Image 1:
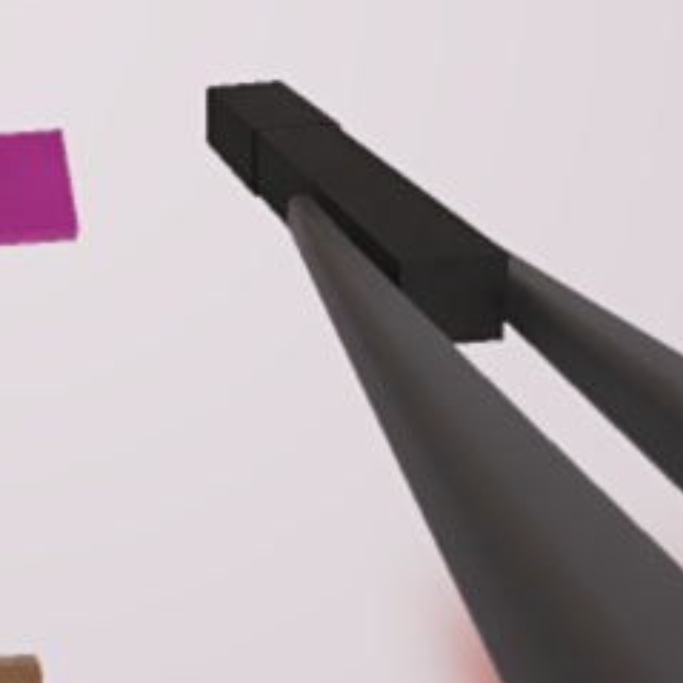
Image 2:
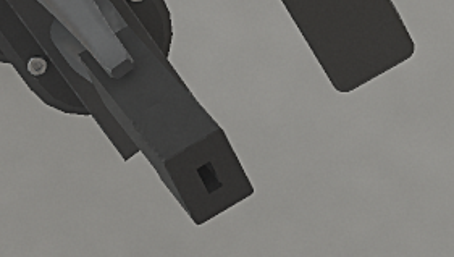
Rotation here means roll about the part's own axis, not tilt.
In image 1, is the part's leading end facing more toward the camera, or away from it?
Away

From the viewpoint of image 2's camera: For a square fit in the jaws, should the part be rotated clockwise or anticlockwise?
Anticlockwise

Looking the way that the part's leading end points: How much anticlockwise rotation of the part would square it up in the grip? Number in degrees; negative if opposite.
-7.1
